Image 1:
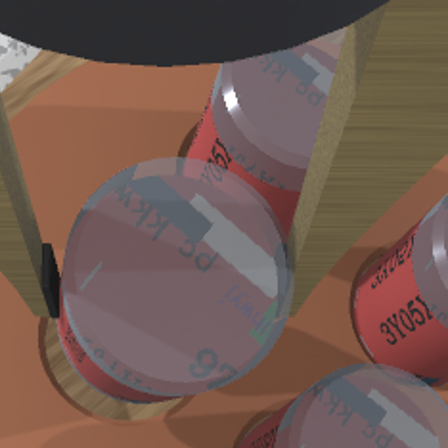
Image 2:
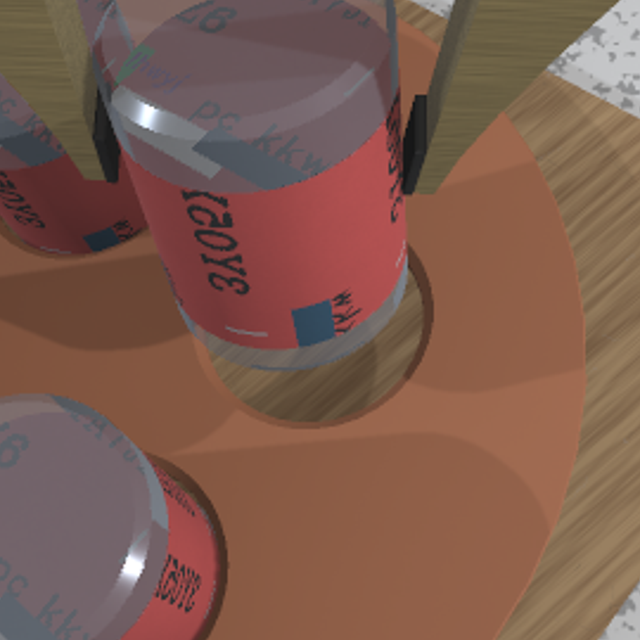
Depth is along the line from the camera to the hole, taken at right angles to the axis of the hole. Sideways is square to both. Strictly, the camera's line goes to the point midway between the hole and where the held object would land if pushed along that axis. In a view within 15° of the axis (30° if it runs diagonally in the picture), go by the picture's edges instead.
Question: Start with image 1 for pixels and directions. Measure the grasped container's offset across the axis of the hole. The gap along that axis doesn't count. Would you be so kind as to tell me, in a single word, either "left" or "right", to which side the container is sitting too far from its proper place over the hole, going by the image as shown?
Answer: right
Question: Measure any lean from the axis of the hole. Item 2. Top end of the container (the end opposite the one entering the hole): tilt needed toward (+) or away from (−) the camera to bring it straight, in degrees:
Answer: -12°
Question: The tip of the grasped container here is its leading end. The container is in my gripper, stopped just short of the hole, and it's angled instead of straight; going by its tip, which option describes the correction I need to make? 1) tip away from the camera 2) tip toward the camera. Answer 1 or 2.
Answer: 2
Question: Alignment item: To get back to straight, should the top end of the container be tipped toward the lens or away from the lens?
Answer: The top end should be tipped 12° away from the lens.
